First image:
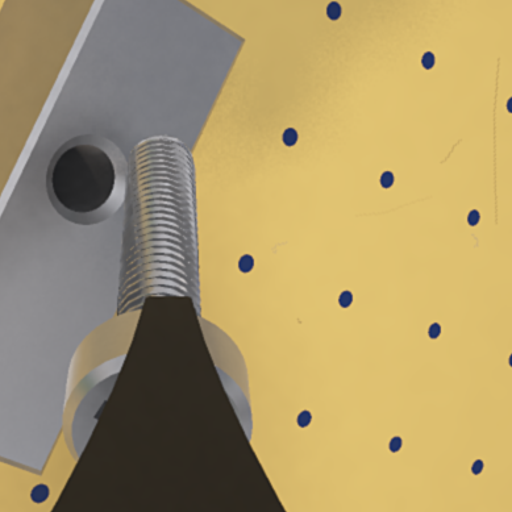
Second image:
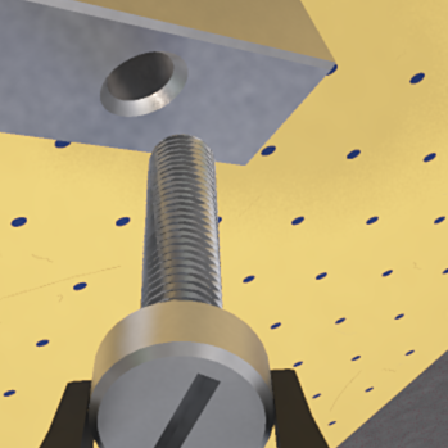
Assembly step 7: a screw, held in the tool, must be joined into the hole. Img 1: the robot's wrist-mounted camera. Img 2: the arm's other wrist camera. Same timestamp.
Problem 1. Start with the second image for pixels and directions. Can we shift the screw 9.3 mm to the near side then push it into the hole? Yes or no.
No. Swing the screw's tail end 10.5° right and 32.7° to the far side, pivoting on its tip. Then make that move, and push it straight in.

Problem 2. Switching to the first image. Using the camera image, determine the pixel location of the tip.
(160, 164)

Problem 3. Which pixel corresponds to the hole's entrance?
(88, 179)

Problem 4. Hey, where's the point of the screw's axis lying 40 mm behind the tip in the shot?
(159, 289)

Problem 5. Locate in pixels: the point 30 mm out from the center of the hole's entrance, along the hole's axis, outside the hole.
(165, 199)

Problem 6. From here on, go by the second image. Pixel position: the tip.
(181, 162)

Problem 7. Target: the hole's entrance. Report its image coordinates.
(144, 84)

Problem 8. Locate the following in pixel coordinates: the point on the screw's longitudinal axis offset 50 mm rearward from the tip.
(181, 322)

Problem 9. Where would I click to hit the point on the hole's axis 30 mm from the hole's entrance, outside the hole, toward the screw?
(204, 219)

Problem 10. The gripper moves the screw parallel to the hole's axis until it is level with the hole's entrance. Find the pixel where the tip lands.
(159, 112)

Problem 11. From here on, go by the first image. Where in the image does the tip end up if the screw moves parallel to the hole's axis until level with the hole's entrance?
(130, 158)

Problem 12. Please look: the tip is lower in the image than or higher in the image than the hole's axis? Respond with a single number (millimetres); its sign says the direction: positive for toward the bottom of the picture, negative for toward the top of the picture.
-5.6

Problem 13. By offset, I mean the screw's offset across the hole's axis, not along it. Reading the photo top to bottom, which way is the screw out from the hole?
Toward the top

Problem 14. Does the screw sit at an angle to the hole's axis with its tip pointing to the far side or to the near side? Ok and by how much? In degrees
far side, 22.0°
